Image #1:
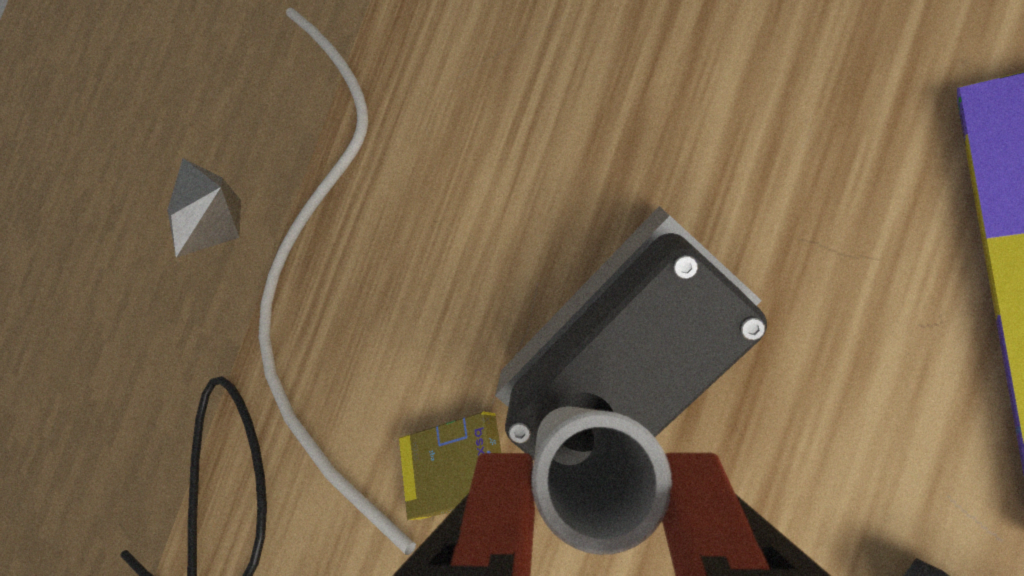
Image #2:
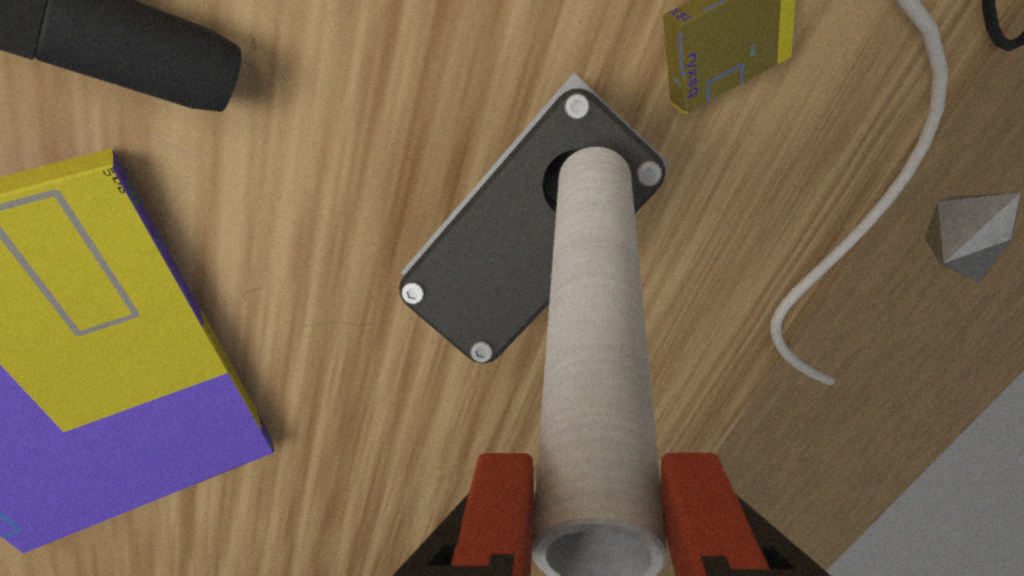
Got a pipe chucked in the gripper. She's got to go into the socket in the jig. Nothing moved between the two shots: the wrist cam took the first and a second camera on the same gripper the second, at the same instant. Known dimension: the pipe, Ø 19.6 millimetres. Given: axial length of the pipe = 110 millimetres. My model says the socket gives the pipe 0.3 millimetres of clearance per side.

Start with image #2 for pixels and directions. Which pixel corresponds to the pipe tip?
(594, 179)
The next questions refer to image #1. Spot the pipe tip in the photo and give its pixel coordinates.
(569, 439)
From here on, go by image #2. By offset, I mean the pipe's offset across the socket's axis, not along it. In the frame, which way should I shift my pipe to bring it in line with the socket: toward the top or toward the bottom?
bottom
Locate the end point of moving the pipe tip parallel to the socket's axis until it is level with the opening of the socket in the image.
(593, 177)
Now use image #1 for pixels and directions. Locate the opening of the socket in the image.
(583, 422)
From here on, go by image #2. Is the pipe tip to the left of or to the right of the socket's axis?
right
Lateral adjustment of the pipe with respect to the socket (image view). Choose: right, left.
Left
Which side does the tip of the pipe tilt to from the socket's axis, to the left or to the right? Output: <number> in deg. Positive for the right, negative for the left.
+1
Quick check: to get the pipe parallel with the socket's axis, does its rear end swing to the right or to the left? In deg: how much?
1° right
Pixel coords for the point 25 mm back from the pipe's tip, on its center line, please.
(595, 230)
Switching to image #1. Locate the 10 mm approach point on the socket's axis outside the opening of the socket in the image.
(584, 437)
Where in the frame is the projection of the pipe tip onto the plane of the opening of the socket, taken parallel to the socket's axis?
(568, 428)
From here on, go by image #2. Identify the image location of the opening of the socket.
(577, 185)
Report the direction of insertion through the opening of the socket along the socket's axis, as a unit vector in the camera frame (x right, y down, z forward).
[0.07, -0.25, 0.97]
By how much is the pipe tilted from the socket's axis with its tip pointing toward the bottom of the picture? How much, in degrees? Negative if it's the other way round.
-24
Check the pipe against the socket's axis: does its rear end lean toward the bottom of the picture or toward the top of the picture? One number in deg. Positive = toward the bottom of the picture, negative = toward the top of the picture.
+24
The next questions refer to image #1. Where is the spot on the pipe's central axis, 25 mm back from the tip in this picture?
(572, 444)
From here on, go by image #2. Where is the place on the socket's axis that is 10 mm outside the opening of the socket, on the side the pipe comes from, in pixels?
(578, 188)
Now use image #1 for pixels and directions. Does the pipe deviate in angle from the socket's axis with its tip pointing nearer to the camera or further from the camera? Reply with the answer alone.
further
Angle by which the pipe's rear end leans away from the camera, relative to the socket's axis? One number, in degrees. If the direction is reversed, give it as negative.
-24
